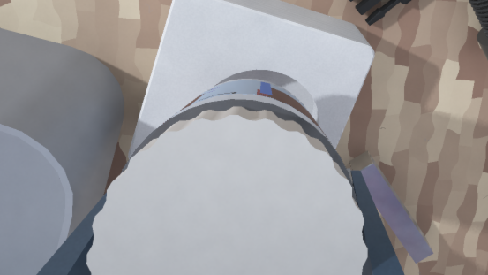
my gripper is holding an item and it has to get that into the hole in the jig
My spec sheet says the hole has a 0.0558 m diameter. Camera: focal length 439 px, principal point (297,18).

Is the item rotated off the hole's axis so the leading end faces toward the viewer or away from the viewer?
away
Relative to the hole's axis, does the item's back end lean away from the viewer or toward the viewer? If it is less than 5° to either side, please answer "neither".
toward
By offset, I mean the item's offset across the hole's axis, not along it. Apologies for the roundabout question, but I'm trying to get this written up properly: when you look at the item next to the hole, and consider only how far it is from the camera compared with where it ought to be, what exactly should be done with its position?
Move it farther from the camera
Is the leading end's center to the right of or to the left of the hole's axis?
left
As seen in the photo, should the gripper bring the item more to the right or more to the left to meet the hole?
It should bring it more to the right.
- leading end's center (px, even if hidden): (246,153)
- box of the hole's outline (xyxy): [195, 69, 319, 179]
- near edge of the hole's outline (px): (257,69)
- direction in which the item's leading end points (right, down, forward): [-0.08, 0.06, 0.99]
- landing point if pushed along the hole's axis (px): (246,106)
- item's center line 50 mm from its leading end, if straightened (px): (246,267)
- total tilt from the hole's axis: 21°
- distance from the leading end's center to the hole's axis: 11.6 mm
